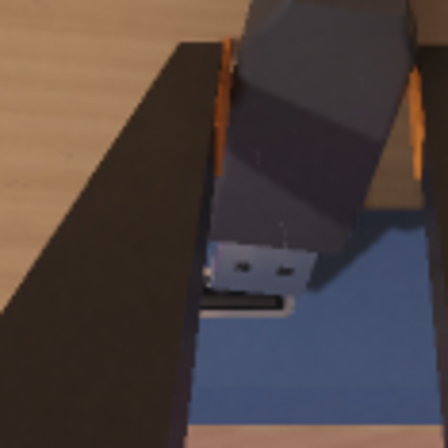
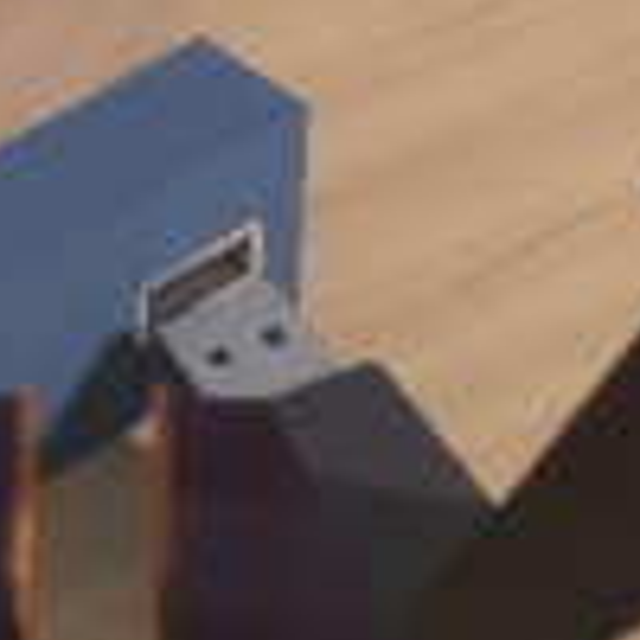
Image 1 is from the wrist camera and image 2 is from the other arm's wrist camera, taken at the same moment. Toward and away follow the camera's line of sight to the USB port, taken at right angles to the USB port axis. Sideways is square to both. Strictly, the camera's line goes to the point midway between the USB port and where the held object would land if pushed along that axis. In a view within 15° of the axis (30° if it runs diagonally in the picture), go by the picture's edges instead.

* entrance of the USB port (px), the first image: (238, 292)
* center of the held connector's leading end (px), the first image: (256, 279)
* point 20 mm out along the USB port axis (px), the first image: (232, 220)
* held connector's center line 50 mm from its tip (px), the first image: (338, 16)
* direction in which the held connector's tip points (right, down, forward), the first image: [-0.19, 0.66, 0.73]
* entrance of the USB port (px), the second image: (199, 283)
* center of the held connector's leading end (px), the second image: (208, 319)
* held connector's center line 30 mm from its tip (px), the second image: (404, 572)
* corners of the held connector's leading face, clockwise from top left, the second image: (149, 323), (272, 278), (265, 314), (144, 360)
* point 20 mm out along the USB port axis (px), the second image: (366, 403)
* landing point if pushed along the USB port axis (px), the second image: (178, 297)
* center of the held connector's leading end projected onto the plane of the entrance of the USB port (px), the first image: (257, 291)

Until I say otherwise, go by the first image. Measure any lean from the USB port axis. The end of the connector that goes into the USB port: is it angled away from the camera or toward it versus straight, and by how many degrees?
Toward the camera, 7°

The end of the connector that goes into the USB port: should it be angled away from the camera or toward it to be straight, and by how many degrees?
Away from the camera, 7°

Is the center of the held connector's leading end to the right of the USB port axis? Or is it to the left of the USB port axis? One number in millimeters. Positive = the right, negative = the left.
+2.4

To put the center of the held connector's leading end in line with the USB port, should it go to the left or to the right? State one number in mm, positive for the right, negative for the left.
-2.4

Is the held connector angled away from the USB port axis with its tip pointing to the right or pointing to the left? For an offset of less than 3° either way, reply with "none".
left

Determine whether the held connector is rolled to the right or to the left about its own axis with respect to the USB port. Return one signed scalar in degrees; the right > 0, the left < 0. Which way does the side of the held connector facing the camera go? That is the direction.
-1

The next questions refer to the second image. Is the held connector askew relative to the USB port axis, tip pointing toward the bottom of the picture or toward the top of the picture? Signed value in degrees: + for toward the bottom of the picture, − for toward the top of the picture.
-14

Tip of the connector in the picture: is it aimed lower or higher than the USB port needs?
higher
